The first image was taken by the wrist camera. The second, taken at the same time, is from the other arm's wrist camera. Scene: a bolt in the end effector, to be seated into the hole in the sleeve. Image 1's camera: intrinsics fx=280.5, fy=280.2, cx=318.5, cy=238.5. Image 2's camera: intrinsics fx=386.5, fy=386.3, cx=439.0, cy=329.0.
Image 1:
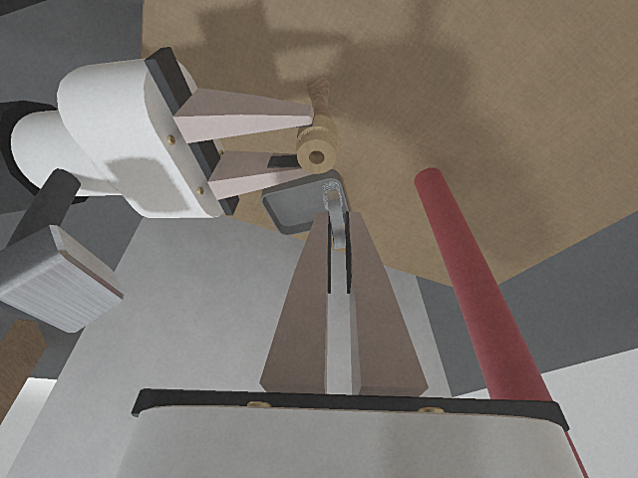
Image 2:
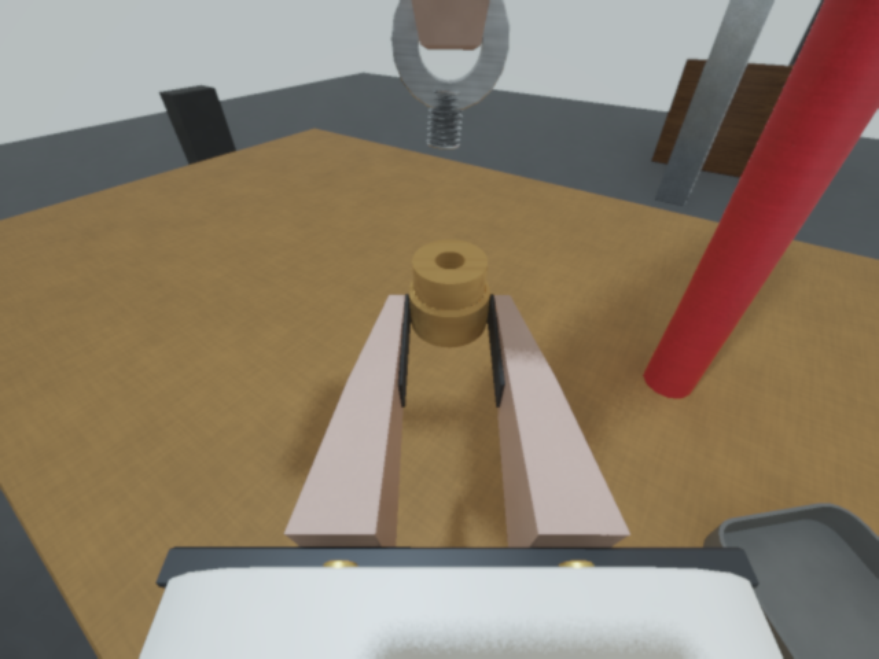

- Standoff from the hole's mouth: 27.6 mm
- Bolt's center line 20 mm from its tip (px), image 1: x=336, y=220
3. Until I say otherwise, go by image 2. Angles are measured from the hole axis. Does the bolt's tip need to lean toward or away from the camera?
It needs to lean away from the camera.
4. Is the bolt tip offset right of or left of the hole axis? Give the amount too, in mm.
Left, 2.0 mm
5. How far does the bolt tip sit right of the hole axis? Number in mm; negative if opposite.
-2.0
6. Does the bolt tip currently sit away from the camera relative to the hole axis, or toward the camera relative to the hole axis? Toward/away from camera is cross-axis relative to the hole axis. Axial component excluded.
Away
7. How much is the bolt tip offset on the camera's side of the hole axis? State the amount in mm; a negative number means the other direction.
-7.7
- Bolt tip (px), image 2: x=443, y=145
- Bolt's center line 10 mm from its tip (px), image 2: x=446, y=96
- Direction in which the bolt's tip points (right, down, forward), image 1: [-0.09, -0.80, 0.60]
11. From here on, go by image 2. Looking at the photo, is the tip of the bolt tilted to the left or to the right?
To the left.
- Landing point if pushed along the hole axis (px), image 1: x=331, y=153
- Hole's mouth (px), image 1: x=316, y=157
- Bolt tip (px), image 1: x=330, y=187
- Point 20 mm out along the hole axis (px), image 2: x=451, y=190
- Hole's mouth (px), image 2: x=449, y=260
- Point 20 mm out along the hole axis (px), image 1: x=315, y=181
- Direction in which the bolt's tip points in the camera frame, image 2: [-0.07, 0.78, 0.63]
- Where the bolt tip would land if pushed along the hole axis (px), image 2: x=443, y=244
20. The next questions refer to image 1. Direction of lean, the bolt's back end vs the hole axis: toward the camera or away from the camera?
Away
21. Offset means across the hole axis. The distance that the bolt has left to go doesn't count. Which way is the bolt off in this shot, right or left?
It's off to the right.
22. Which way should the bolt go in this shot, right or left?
It should go left.
